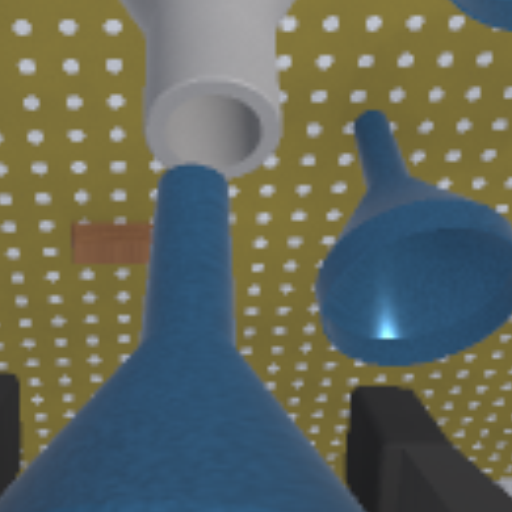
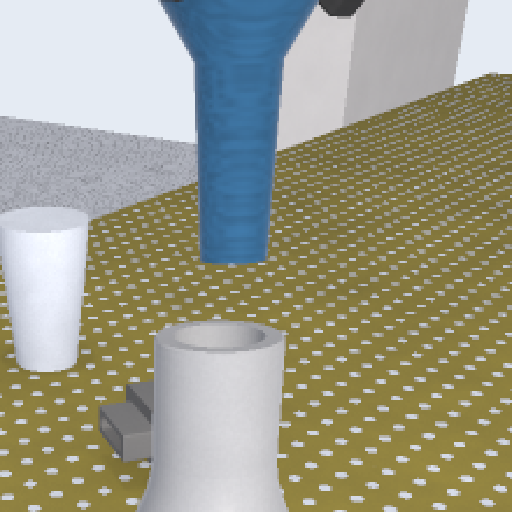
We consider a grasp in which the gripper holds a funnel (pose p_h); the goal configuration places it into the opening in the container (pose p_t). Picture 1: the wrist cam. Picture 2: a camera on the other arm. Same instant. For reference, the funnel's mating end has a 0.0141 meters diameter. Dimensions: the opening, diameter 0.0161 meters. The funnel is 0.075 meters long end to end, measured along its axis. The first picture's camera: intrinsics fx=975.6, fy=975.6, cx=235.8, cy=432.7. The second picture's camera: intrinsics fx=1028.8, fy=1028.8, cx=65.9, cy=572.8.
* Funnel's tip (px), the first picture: (193, 188)
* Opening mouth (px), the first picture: (213, 133)
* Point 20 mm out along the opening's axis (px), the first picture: (216, 227)
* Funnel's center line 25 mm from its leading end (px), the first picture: (188, 322)
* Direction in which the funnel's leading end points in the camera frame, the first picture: [0.01, -0.89, 0.45]
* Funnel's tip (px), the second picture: (233, 259)
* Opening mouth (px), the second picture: (219, 335)
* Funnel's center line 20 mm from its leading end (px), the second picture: (236, 132)
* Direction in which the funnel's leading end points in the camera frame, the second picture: [0.04, 0.91, 0.41]
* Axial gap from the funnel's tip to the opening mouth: 12.3 mm
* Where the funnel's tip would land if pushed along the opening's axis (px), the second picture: (230, 331)
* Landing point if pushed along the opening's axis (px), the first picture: (192, 132)
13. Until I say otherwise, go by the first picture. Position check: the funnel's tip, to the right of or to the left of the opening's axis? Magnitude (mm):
3.4 mm left
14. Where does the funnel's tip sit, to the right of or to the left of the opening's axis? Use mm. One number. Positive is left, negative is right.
3.4
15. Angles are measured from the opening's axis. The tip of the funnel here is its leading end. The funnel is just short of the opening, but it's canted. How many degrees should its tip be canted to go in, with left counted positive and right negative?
+2°
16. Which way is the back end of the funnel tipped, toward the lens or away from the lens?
Away from the lens
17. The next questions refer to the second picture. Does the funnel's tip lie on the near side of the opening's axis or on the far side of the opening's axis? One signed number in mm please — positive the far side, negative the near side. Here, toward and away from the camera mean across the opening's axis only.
2.9
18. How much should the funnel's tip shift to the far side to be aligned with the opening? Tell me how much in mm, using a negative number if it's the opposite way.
-2.9
